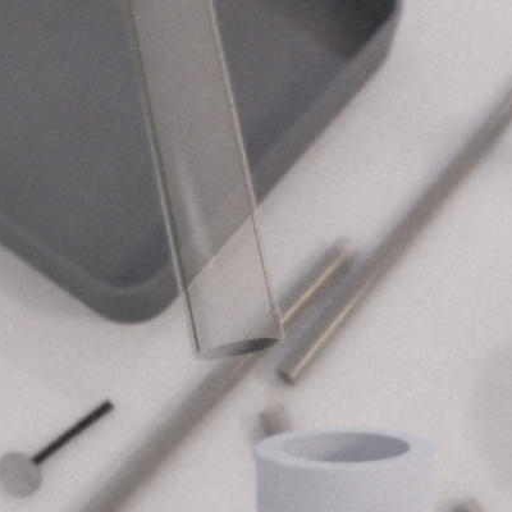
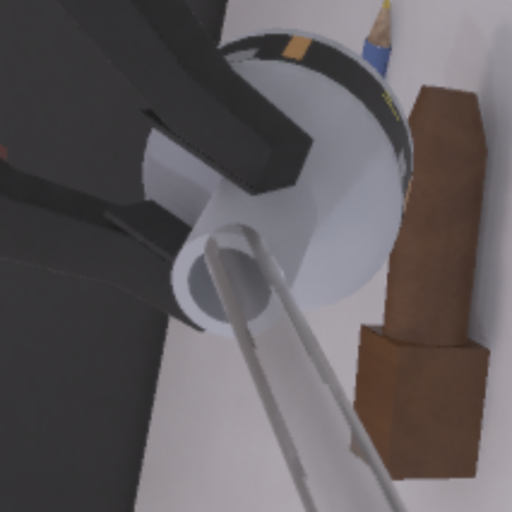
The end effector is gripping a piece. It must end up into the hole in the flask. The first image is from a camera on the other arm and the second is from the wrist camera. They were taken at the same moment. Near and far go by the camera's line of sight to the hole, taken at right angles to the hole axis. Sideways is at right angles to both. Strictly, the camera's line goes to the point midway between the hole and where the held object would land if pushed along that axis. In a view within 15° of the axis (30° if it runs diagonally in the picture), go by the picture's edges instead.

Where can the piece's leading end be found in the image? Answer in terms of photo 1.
(239,348)
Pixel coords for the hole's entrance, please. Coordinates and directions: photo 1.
(345,446)
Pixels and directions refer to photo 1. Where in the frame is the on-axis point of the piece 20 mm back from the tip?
(196,143)
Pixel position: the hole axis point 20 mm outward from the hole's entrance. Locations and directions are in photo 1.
(345,226)
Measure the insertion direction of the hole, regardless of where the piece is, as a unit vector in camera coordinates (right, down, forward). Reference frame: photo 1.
[0.00, 0.99, 0.11]
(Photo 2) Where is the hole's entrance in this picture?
(229,286)
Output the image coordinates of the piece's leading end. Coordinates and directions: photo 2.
(235,253)
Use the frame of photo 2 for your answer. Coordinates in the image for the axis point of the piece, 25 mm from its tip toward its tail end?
(263,312)
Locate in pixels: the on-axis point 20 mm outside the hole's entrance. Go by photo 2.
(200,347)
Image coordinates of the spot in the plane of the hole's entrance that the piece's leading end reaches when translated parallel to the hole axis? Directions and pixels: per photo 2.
(248,229)
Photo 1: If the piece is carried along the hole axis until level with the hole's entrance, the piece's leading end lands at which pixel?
(240,447)
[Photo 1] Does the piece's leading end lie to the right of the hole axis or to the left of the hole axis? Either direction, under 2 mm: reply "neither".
Left
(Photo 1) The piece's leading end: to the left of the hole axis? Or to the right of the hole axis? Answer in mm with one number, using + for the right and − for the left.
-9.6
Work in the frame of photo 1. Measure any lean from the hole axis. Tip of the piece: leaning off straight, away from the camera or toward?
Toward
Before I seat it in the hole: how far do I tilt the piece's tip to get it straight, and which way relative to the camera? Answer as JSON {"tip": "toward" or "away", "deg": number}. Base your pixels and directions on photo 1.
{"tip": "away", "deg": 16}
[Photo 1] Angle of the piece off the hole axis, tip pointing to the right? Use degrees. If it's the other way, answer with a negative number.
12
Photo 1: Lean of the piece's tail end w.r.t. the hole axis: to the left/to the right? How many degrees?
12° left
